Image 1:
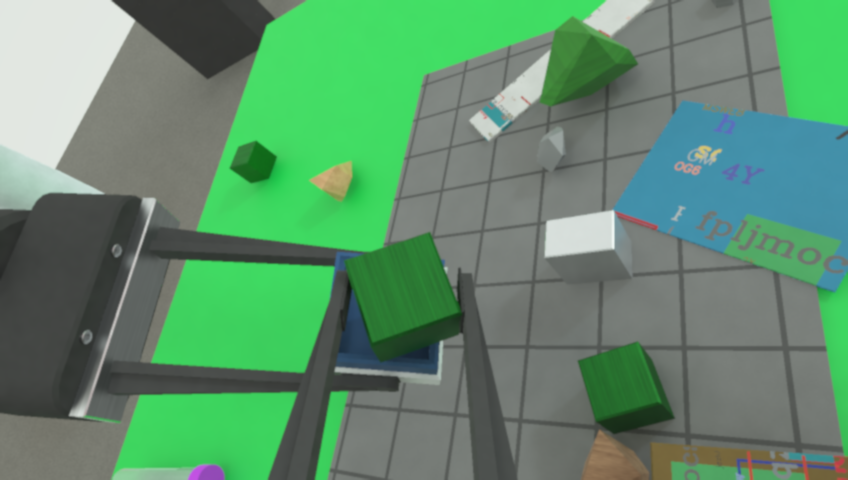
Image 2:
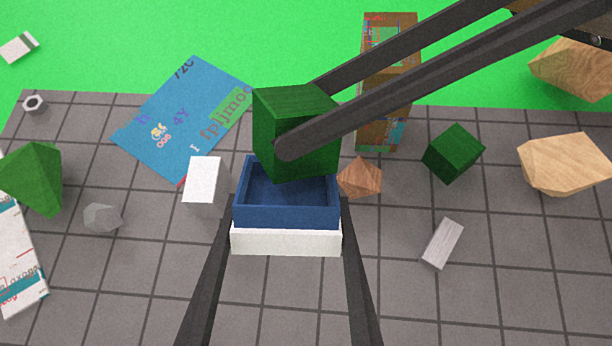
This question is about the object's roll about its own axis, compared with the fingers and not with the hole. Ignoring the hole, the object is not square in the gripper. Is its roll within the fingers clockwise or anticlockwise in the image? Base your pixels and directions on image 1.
Anticlockwise
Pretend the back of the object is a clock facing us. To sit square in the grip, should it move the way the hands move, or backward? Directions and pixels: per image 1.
It should move the way the hands move, 20°.
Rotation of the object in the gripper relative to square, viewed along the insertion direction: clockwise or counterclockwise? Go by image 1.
Counterclockwise
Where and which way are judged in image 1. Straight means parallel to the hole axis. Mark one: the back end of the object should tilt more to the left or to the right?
right
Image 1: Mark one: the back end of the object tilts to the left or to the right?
left
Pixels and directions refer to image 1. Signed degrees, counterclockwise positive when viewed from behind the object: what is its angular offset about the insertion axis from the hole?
+24
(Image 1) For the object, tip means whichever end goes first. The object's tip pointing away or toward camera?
away
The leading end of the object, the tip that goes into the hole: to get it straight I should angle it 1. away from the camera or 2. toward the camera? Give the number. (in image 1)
2
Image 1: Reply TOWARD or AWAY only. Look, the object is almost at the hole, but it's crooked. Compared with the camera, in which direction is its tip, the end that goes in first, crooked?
AWAY
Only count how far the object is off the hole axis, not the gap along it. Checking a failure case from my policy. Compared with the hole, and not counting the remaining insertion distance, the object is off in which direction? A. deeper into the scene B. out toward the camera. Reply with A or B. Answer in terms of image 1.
B
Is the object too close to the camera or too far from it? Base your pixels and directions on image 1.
Too close
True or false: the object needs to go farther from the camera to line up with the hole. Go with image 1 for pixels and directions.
True
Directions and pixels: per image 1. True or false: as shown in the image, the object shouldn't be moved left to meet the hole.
False
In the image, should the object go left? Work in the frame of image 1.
Yes
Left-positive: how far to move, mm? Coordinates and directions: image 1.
7.5 mm
